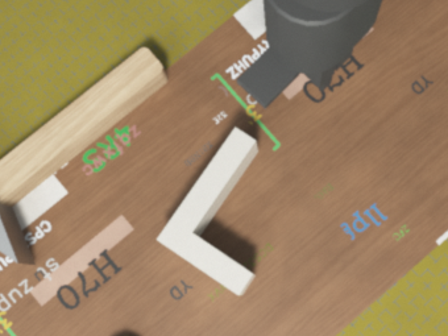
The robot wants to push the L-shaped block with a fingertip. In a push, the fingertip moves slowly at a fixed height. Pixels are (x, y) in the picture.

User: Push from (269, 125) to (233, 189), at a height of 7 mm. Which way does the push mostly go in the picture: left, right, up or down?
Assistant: down

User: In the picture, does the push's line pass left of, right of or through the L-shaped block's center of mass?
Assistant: Through it

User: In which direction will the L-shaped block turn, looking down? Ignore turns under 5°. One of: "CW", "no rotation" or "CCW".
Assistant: no rotation
